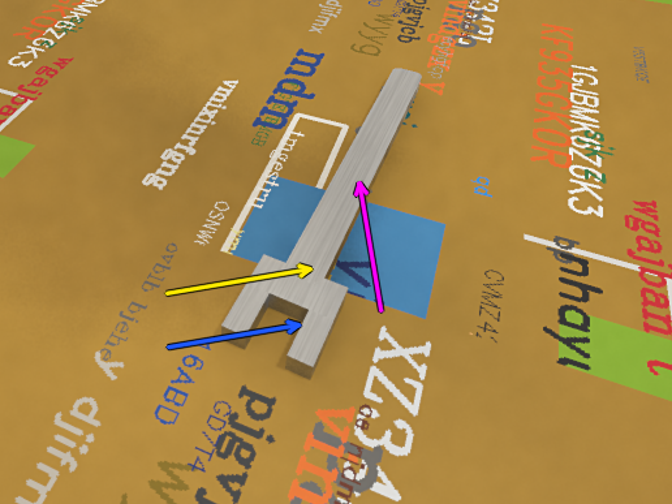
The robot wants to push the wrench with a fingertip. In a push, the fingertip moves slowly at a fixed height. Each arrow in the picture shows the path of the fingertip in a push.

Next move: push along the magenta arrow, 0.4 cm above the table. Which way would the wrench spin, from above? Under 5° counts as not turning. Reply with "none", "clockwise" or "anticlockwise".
none
